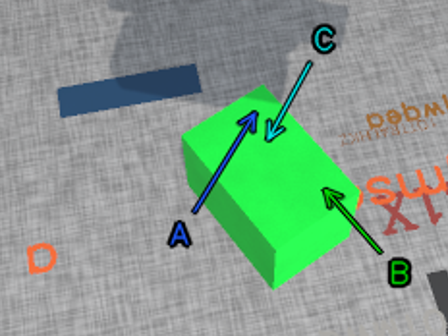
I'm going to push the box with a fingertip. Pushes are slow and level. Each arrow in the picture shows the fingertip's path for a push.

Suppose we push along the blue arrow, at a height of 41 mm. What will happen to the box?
It slides, and turns clockwise by about 45° (seen from above).
